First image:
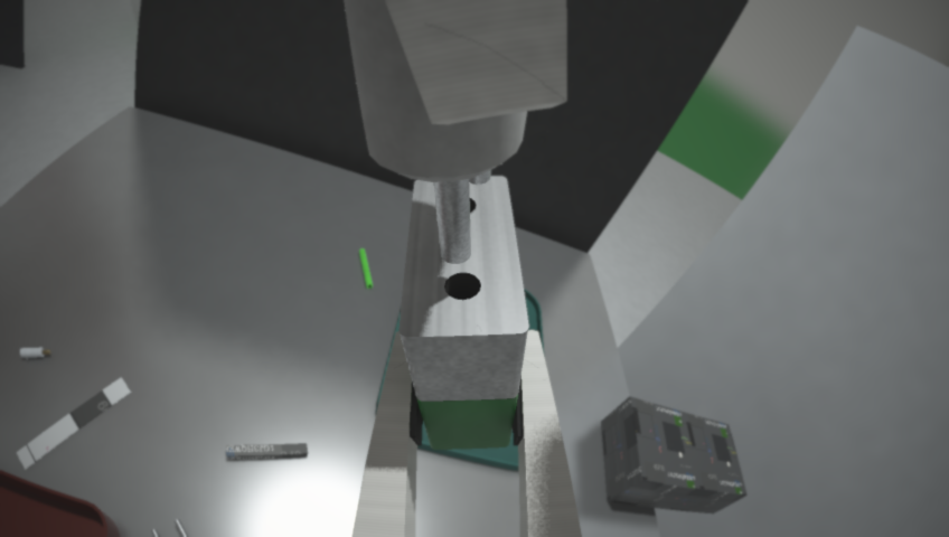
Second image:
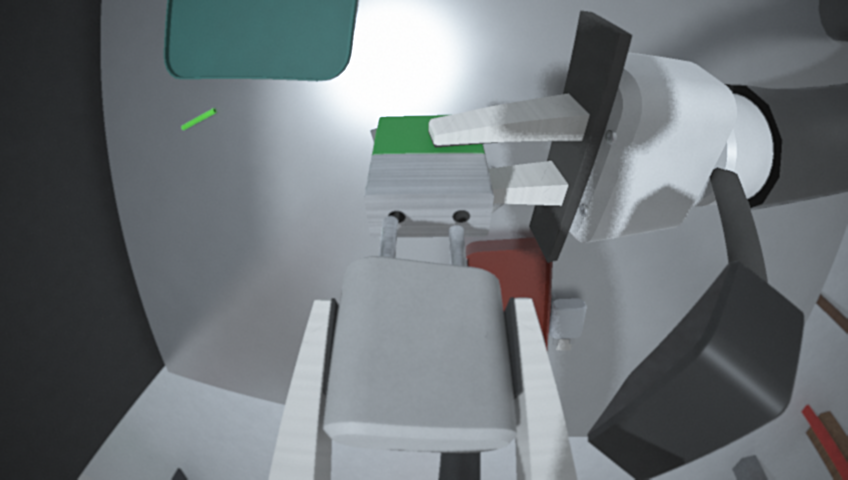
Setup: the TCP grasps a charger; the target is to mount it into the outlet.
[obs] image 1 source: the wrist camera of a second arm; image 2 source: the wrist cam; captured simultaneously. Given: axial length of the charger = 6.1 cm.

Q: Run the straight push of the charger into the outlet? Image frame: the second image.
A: Not yet. Twist the charger 12° anticlockwise, as seen from its back end. Shift the charger 1.6 mm to the right and 1.1 mm away from the viewer. Then guide it straight in.

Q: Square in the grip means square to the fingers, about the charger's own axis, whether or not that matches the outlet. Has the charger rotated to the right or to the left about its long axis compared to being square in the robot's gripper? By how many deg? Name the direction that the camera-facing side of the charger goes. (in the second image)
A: Right, 12°
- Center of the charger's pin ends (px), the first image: (468, 213)
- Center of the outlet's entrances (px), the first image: (461, 241)
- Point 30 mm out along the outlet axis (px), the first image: (454, 62)
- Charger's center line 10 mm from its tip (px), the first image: (466, 160)
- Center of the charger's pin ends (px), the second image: (423, 225)
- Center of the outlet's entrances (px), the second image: (429, 216)
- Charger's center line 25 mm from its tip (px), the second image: (423, 299)
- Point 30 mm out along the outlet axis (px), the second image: (429, 302)
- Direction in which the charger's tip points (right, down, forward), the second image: [0.00, -0.74, 0.67]
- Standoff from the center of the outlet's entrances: 4.5 mm
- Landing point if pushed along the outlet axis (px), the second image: (423, 213)
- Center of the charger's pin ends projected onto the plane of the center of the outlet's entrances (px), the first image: (468, 234)
